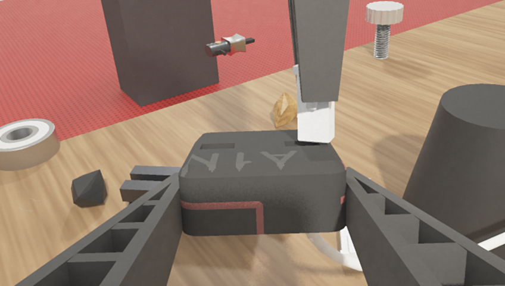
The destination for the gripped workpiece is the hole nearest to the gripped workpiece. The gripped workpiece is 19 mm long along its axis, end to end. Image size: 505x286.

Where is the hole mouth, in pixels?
(301, 143)

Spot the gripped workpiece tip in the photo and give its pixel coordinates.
(316, 139)

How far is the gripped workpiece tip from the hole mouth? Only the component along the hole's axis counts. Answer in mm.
0.8 mm

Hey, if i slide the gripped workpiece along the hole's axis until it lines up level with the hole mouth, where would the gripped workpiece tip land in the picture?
(316, 142)

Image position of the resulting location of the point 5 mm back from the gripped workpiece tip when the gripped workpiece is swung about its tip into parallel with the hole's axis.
(316, 120)

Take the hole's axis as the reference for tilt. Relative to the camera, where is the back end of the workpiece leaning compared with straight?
Toward the camera

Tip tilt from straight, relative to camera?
4° away from the camera.

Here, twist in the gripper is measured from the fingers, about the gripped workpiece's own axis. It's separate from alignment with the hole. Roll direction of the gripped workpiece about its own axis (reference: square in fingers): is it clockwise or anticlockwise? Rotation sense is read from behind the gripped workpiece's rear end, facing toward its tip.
clockwise

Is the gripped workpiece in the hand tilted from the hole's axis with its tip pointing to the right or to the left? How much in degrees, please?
right, 1°

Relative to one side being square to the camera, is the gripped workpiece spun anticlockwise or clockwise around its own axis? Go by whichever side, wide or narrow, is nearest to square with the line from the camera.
clockwise

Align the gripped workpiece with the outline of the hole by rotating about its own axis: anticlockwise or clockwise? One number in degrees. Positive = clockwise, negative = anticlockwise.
-25

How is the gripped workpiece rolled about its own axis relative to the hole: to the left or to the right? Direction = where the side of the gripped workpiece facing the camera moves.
left
